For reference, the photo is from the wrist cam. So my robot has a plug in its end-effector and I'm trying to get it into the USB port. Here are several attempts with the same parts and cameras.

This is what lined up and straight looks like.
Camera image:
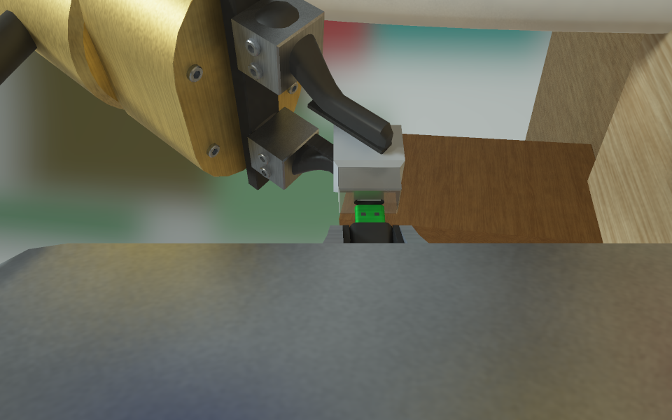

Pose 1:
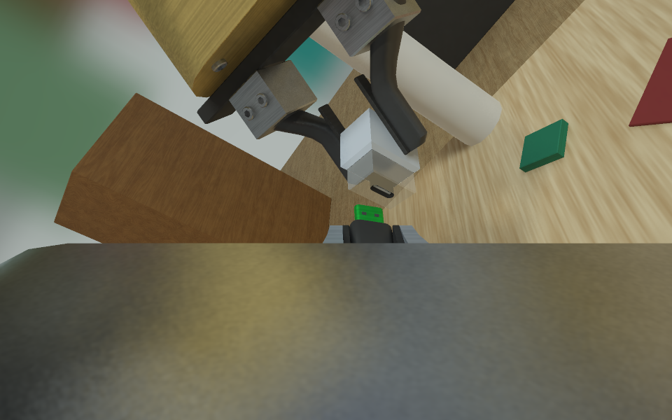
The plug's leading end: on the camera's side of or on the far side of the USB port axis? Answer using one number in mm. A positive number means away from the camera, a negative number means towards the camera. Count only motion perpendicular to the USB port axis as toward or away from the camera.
-3.8
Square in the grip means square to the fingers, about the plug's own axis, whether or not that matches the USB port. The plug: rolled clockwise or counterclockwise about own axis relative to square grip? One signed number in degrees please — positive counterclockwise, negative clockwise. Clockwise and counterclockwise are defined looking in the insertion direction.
-14.4
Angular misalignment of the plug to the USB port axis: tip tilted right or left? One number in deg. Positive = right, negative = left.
-1.4
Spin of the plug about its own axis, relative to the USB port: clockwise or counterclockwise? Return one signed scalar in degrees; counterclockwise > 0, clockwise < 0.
+23.5
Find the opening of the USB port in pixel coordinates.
[382, 191]
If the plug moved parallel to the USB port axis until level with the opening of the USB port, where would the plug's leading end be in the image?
[367, 184]

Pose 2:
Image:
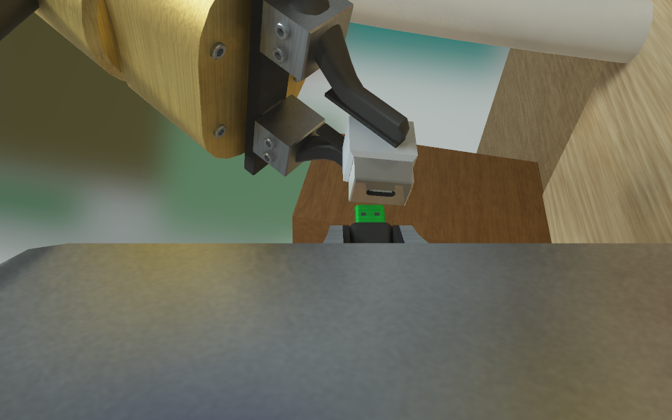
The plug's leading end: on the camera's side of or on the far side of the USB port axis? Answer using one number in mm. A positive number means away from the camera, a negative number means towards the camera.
-2.4
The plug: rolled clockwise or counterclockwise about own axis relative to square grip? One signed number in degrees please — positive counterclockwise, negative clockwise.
0.0
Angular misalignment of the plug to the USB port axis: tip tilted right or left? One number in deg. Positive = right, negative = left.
0.0
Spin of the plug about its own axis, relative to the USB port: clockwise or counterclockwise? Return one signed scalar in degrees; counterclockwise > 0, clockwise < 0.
+7.2
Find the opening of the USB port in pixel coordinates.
[380, 193]
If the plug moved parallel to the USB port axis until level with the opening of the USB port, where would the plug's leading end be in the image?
[368, 188]

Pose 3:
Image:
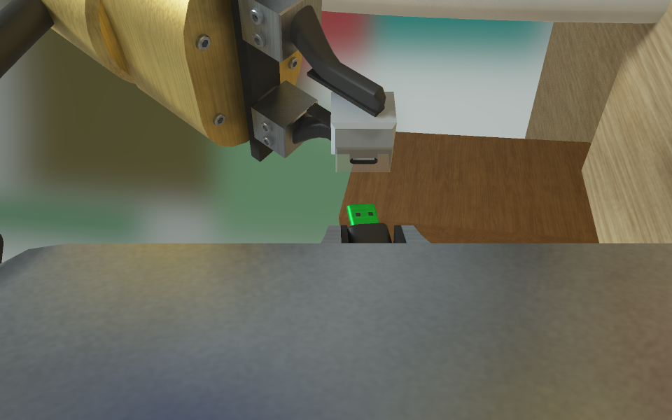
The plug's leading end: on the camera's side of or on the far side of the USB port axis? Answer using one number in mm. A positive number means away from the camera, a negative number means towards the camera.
-3.3
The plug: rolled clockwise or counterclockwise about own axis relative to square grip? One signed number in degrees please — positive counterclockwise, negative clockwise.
-14.7
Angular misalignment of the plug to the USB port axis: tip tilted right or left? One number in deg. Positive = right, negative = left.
-10.5
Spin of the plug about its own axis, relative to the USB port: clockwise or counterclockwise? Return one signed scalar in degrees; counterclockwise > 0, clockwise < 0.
-13.9
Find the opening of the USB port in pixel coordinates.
[363, 161]
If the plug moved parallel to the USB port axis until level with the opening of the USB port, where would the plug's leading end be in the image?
[358, 154]

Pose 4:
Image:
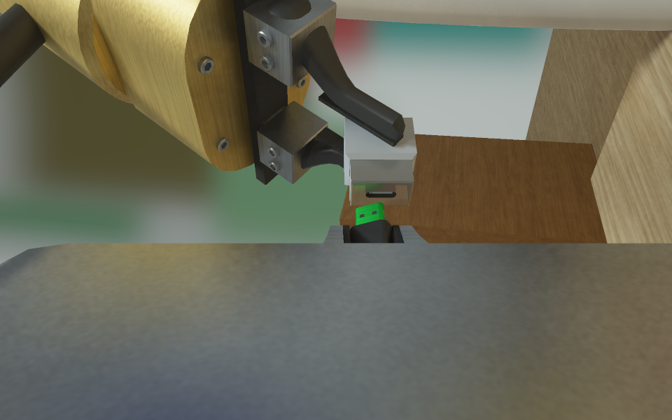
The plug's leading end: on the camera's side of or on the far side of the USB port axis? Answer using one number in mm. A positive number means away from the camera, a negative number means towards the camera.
+1.3
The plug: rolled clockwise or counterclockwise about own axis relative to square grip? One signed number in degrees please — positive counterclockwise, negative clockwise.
+24.6
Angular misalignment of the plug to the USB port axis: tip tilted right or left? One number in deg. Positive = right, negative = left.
0.0
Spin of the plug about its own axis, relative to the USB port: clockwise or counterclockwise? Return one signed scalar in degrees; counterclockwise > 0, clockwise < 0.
+24.6
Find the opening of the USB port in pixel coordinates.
[380, 194]
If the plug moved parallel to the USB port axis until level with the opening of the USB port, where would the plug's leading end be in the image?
[368, 198]

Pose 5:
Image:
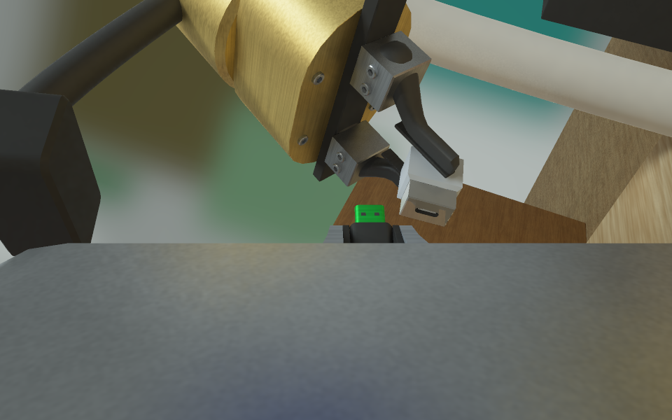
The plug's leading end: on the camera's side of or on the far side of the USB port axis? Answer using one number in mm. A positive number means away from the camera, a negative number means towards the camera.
-29.4
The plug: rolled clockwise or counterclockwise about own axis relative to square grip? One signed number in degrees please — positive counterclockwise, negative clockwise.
0.0
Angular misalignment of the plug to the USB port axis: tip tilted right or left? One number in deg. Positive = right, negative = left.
-10.9
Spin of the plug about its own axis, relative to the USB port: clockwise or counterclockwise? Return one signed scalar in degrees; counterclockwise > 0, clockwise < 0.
+9.5
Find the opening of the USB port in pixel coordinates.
[426, 212]
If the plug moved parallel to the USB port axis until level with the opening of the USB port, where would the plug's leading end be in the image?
[381, 146]

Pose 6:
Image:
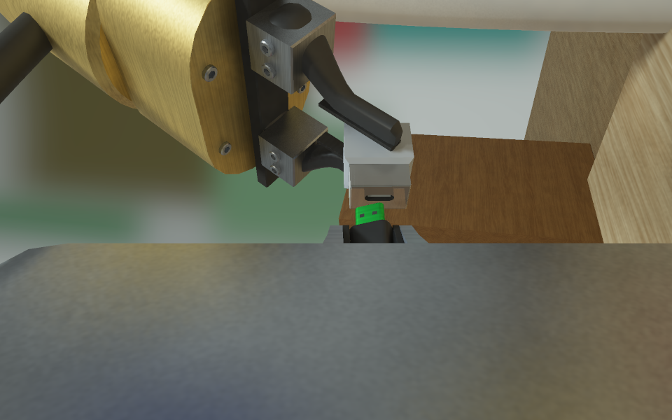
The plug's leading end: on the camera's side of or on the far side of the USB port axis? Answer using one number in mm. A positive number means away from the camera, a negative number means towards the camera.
-3.0
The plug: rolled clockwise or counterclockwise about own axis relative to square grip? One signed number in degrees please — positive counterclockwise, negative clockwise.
+21.7
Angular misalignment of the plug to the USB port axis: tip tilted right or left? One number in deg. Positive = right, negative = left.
+0.2
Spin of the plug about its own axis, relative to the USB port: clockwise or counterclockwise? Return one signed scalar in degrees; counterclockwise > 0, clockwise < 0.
+21.7
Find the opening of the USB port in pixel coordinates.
[379, 197]
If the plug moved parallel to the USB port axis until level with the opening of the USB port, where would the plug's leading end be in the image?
[368, 192]
